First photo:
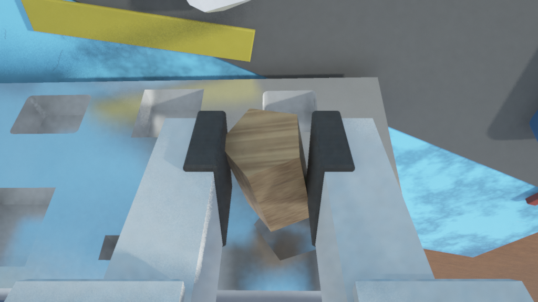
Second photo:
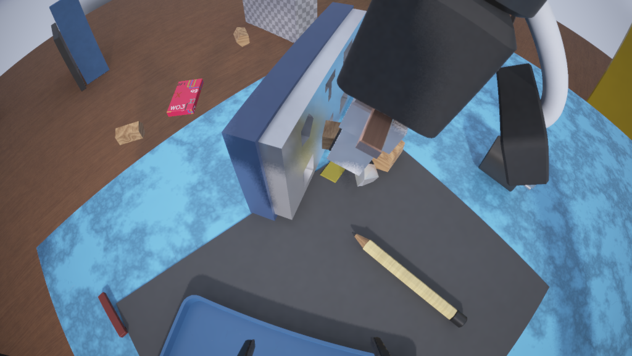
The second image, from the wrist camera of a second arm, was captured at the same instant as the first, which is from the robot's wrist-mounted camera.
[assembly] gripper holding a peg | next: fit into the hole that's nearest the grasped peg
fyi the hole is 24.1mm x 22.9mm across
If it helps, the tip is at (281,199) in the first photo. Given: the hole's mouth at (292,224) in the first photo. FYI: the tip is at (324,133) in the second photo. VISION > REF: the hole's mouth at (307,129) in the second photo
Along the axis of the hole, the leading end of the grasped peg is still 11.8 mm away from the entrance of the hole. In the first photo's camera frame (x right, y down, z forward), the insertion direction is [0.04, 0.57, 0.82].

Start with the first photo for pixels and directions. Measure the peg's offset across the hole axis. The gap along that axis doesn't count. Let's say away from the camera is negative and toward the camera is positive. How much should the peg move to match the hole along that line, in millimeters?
+3.0 mm
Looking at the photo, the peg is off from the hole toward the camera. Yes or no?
No
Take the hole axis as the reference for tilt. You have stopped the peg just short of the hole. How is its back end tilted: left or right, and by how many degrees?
Left, 8°
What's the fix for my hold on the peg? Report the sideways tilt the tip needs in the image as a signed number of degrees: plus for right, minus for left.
-8°
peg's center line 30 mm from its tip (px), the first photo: (263,143)
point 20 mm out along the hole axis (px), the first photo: (292,196)
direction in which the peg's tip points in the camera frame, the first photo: [0.18, 0.56, 0.81]
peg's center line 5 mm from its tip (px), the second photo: (331,134)
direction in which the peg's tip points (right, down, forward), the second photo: [-0.98, -0.18, 0.13]
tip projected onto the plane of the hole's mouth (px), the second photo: (308,129)
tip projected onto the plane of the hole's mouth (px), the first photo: (282,216)
